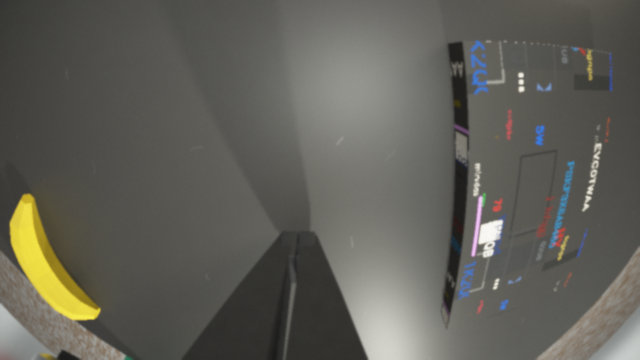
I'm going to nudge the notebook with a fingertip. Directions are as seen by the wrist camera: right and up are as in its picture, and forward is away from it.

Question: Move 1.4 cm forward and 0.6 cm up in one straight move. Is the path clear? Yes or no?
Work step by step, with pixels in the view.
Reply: Path of the gripper's tip: (299, 244) to (301, 225)
Height above the table: 0.5 cm to -1.1 cm
After 0.6 cm, a finger hits the table at (314, 224).
Answer: No
